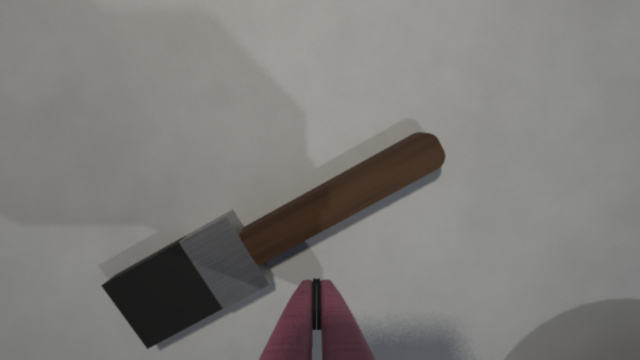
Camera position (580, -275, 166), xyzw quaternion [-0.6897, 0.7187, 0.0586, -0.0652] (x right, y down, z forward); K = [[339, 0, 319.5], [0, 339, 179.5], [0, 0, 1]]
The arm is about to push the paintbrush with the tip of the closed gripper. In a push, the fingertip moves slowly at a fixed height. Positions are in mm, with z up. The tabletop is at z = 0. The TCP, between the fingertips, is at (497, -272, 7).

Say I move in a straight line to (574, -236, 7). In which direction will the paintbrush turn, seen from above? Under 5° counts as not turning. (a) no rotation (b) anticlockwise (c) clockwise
b
